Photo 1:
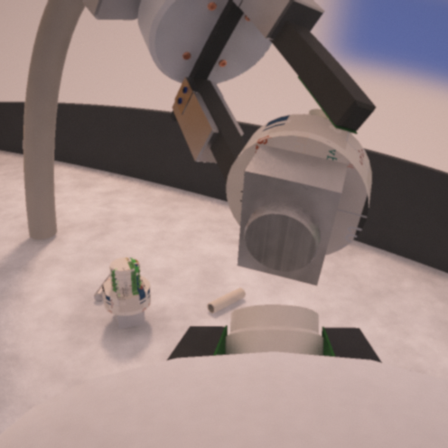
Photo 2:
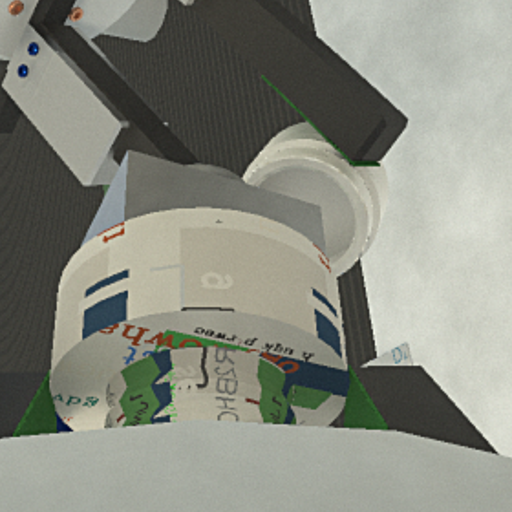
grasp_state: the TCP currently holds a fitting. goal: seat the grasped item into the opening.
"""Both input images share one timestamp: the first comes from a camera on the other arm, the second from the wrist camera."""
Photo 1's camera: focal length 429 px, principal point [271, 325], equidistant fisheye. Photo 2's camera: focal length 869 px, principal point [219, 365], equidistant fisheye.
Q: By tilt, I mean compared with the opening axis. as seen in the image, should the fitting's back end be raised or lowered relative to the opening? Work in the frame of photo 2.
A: it should be raised.
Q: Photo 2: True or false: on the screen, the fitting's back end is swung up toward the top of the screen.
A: False
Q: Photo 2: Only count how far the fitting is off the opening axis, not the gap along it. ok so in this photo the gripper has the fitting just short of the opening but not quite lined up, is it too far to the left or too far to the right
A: too far to the left
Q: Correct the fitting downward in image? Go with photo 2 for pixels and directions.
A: Yes
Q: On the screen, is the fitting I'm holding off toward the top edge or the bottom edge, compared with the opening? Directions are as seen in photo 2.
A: top
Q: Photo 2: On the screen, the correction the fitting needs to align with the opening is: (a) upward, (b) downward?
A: (b) downward
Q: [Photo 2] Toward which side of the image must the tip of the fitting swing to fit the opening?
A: Right
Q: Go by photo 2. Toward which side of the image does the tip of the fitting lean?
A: Left
